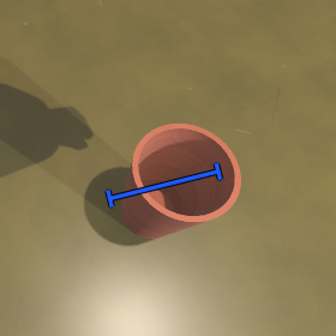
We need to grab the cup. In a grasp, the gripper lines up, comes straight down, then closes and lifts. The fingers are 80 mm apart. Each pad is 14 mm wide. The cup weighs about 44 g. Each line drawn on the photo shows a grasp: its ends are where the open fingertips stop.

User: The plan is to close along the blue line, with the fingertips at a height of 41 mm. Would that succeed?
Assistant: Yes.
